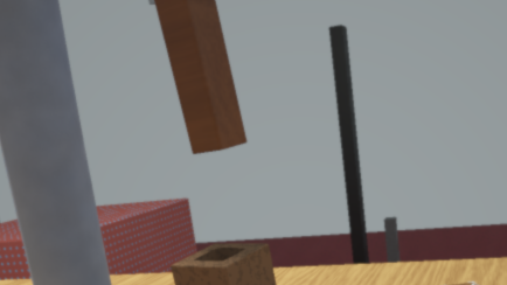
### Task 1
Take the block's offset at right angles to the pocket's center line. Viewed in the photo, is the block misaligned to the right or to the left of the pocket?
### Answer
Right

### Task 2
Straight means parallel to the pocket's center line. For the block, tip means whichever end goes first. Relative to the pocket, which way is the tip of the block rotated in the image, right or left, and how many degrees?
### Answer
Right, 2 degrees

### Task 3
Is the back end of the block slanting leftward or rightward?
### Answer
It slants leftward.

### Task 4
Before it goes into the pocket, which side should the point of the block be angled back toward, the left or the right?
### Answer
It should be angled back toward the left.

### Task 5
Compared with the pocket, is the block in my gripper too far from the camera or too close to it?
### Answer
It's too close to the camera.

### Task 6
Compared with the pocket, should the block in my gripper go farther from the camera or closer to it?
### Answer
It should go farther from the camera.
